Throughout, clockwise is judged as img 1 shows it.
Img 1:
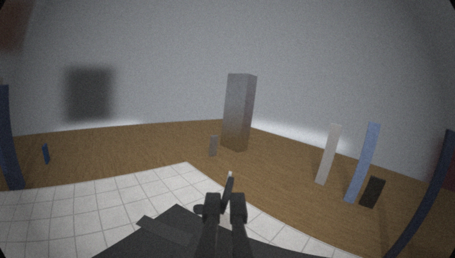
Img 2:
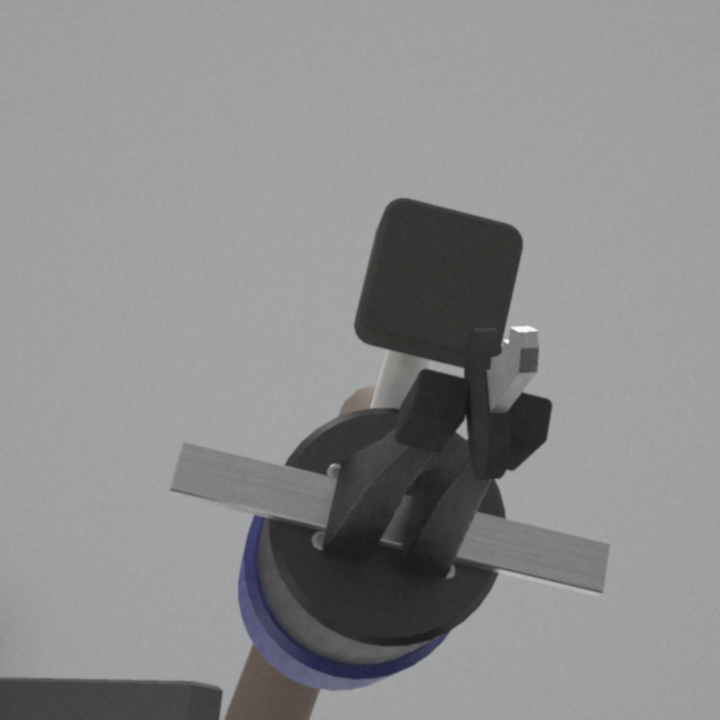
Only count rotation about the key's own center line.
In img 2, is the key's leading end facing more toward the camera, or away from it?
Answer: Toward
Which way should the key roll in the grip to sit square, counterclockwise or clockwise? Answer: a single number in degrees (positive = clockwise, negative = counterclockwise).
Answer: -16
